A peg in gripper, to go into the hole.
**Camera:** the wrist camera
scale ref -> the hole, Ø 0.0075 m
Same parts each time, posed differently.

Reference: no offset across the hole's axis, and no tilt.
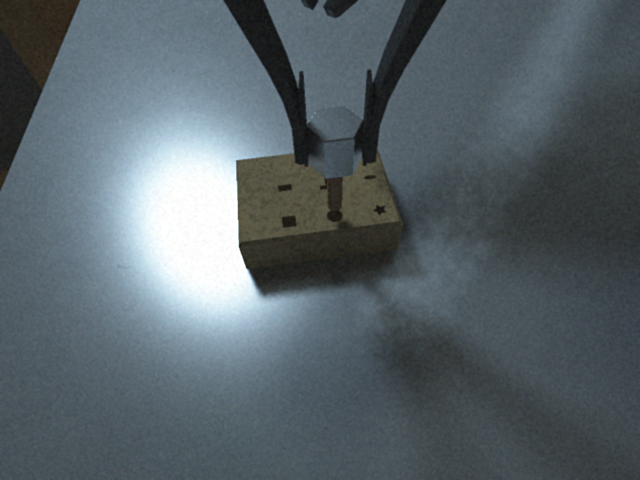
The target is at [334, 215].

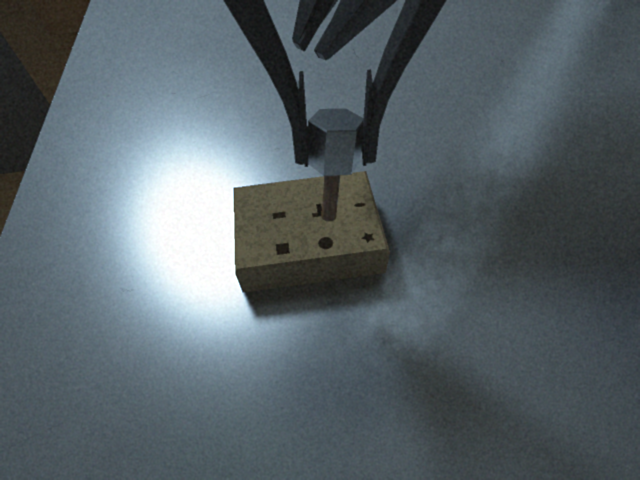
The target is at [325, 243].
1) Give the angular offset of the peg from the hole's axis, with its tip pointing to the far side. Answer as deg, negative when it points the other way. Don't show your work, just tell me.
-12.8
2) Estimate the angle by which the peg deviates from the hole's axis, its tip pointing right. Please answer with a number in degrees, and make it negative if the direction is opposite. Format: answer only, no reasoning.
-4.7
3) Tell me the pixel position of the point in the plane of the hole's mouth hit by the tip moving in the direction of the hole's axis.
[329, 248]

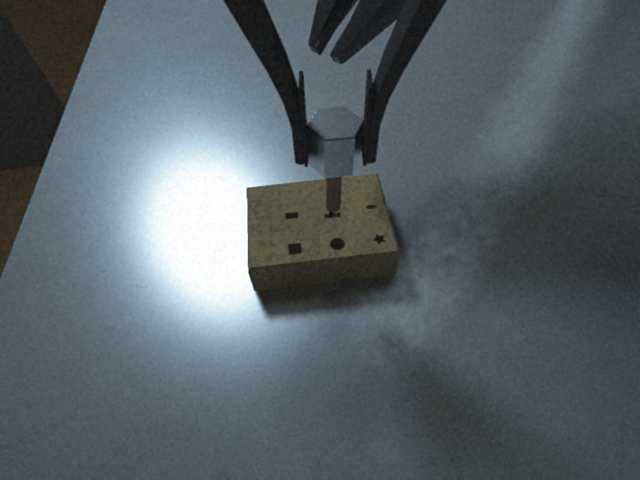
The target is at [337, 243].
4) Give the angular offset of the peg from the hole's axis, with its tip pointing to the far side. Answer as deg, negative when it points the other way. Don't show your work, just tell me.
-1.4
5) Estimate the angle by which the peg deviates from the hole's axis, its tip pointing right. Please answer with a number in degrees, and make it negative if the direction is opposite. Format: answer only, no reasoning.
-1.1
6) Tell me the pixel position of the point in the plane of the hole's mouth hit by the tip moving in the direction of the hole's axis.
[333, 241]

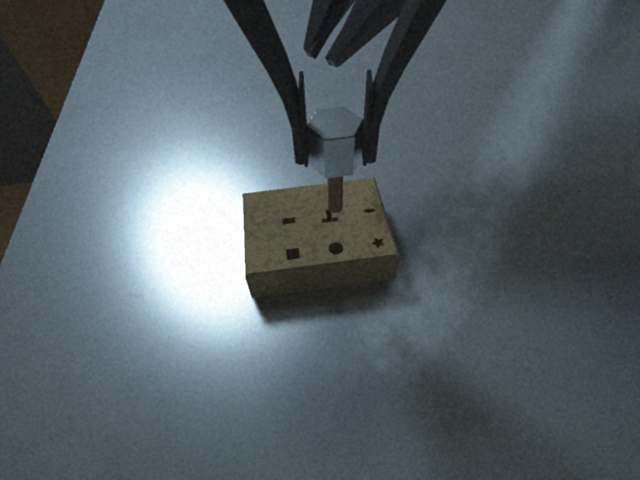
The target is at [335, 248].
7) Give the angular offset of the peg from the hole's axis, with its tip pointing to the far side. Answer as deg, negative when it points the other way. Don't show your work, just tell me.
-0.5
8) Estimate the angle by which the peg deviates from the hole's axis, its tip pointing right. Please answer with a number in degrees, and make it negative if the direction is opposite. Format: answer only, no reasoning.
0.3
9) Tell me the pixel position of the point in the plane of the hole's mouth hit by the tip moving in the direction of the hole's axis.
[335, 241]

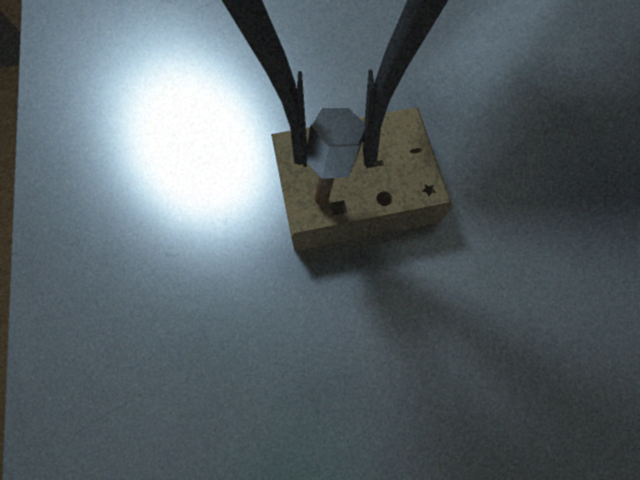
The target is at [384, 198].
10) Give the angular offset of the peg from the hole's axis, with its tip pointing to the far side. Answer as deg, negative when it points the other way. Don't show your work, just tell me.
-11.1
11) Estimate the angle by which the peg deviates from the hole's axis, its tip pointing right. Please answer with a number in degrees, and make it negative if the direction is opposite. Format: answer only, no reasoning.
-6.9
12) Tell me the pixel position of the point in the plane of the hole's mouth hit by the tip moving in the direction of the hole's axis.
[321, 202]
